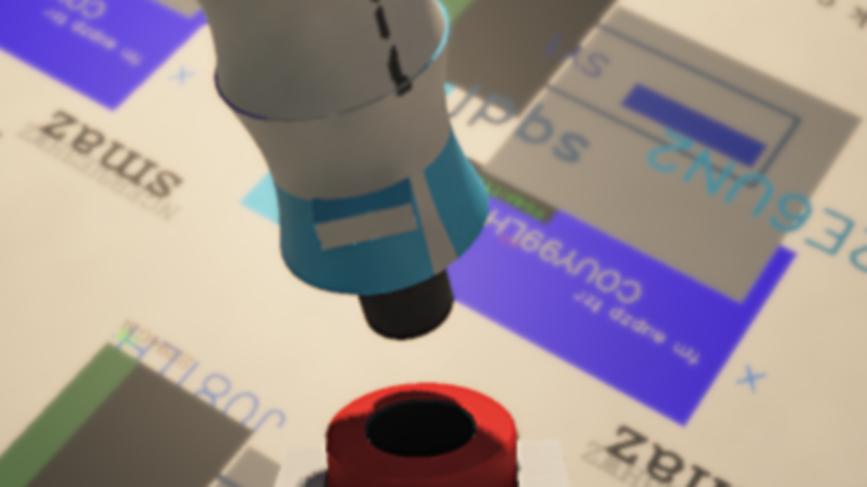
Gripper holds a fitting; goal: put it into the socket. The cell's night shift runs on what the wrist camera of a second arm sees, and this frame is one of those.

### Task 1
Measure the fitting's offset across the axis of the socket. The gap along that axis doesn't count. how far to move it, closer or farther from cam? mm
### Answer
closer, 7 mm
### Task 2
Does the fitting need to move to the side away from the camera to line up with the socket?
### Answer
No
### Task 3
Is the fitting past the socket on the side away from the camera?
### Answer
Yes
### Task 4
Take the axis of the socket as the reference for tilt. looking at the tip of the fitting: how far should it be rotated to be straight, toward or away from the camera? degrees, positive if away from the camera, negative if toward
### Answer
-16°
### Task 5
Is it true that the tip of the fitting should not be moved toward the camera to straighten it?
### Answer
No
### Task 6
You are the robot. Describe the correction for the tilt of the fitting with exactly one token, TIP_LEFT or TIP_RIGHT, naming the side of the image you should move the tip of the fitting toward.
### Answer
TIP_LEFT
